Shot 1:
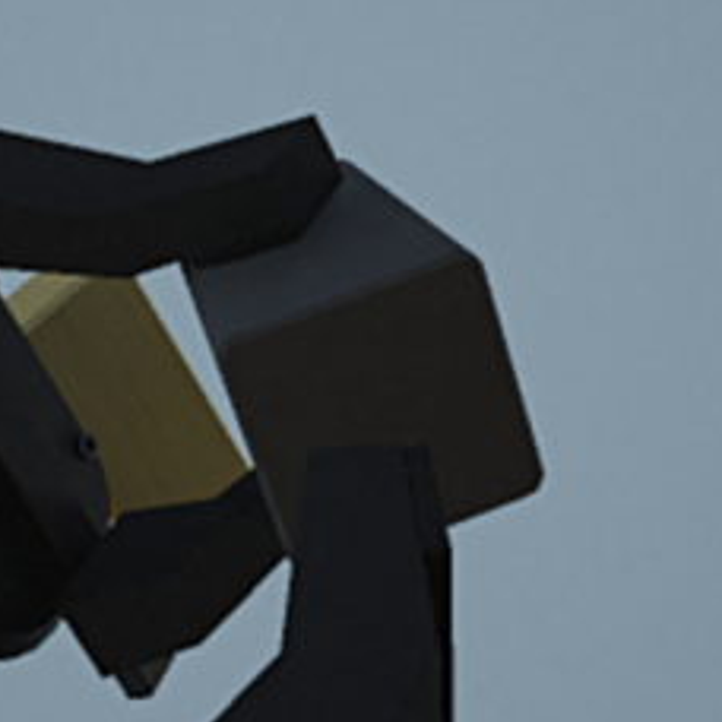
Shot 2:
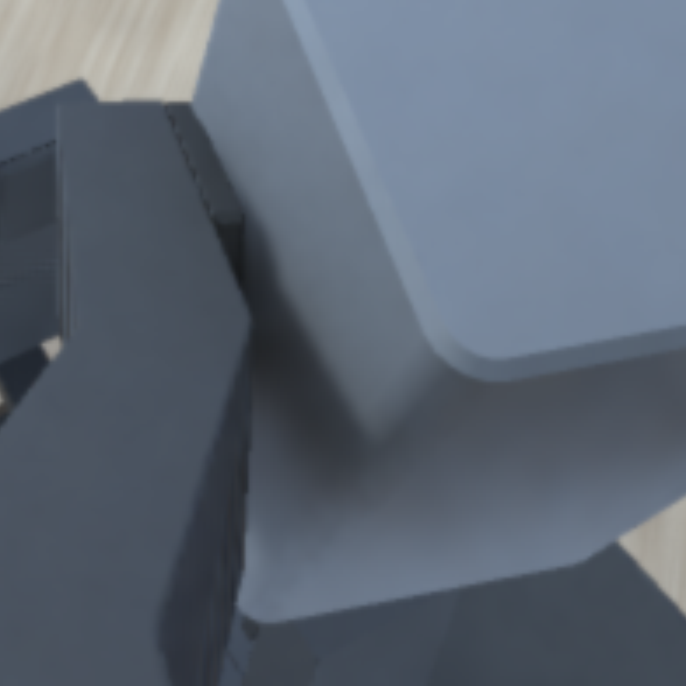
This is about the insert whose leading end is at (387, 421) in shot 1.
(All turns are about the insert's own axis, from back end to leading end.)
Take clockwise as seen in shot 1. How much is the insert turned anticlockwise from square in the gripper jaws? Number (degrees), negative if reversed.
-8
